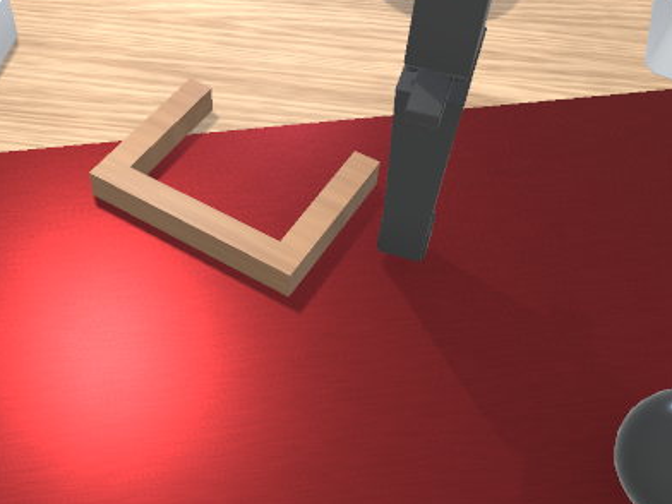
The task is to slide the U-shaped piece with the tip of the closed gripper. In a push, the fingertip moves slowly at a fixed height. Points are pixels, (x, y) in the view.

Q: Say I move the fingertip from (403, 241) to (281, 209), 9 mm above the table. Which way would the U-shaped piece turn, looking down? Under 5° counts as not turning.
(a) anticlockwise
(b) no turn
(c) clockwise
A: b
